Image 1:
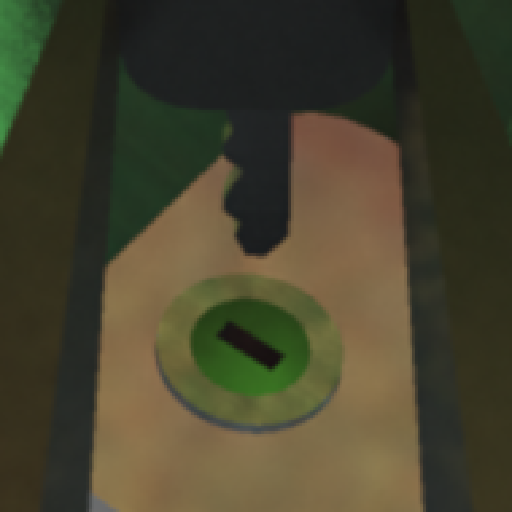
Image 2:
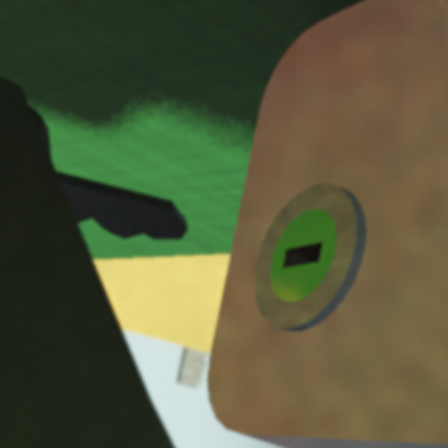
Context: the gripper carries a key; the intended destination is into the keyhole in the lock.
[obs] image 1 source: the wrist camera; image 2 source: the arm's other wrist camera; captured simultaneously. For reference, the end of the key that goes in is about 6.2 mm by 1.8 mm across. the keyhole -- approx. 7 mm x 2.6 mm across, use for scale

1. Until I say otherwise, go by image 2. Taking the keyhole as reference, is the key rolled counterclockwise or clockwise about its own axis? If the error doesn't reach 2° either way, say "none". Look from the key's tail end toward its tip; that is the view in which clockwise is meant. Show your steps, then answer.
Across its tip, its midline runs from (179, 234) to (187, 224)
Matched to the keyhole, that would run from (179, 230) to (187, 228)
So it's rolled about 34° counterclockwise
=> Counterclockwise
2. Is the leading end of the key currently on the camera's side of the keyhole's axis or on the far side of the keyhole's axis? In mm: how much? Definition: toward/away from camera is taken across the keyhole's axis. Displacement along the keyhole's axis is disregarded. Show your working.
Image 2: tip at (183, 229), keyhole at (302, 255)
Image 1: tip at (255, 249), keyhole at (250, 346)
Let g be the gap along the axis, d the offset away from image 2's camera, and s the offset downward in image 2
s ≈ 2.1 mm
In image 2 it looks 13.6 mm out along the axis: 0.83 g + 0.56 d = 13.6
In image 1 it looks -1.1 mm across the axis (right is positive): -0.7 d - 0.72 s = -1.1
Solving: g = 16.8 mm, d = -0.6 mm
=> Camera's side, 0.6 mm
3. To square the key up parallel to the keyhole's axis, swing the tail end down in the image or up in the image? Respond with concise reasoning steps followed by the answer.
Tip at (183, 229)
10 mm back along its center line: (107, 210)
If it were straight, that would be at (111, 202)
The difference has a component of 8.4 px down in the image
At about 8.45 px/mm, that's 8.4 / 8.45 = 1.0 mm
Its tail end leans asin(1.0 / 10) = 6° that way, so its tip points up in the image
=> Up
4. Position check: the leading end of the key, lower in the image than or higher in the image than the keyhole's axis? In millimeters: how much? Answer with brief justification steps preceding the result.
Tip at (183, 229), keyhole at (302, 255)
Gap along the axis ≈ 16.9 mm
Pushed straight in, it lands at (298, 272)
Its miss has a component of 17.2 px down in the image
Scale that way ≈ 8.07 px/mm
Offset = 17.2 / 8.07 = 2.1 mm
=> Lower, 2.1 mm
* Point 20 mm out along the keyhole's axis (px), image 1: (273, 213)
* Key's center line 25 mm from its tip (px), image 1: (255, 52)
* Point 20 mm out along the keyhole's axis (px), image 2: (165, 203)
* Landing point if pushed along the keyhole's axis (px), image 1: (237, 359)
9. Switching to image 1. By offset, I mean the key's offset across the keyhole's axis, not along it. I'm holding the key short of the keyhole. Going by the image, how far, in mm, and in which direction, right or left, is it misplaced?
1.1 mm, left
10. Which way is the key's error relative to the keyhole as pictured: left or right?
Left
